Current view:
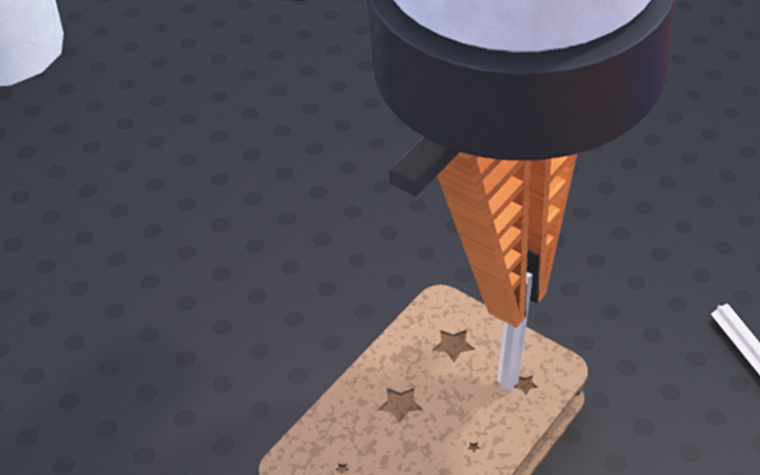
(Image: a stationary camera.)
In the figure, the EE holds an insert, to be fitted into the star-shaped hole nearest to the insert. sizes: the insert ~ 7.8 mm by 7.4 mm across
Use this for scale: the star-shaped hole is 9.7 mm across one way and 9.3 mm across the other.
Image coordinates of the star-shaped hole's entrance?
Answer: (525, 384)
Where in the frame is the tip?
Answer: (507, 384)
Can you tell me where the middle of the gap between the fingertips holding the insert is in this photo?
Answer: (517, 303)
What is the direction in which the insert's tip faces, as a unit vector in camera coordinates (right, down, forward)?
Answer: [-0.09, 0.74, 0.67]
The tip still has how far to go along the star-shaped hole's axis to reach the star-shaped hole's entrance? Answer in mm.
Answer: 0.4 mm
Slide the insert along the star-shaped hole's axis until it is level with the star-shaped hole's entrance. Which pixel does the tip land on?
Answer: (507, 384)
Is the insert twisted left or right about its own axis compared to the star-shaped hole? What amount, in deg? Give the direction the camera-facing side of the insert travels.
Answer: 27° right
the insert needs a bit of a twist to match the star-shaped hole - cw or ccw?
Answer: cw
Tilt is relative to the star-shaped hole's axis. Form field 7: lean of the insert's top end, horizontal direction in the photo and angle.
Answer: Right, 3°
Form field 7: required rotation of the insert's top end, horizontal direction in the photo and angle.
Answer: Left, 3°
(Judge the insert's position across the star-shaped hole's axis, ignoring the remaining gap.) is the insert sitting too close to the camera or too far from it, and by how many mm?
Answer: too close to the camera, 0.8 mm
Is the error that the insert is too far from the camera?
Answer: No
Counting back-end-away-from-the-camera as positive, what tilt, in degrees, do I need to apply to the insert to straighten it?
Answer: -2 degrees
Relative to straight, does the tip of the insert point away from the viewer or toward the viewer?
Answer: toward
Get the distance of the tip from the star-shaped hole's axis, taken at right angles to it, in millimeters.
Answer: 6.6
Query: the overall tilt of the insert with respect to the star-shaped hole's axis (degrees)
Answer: 3
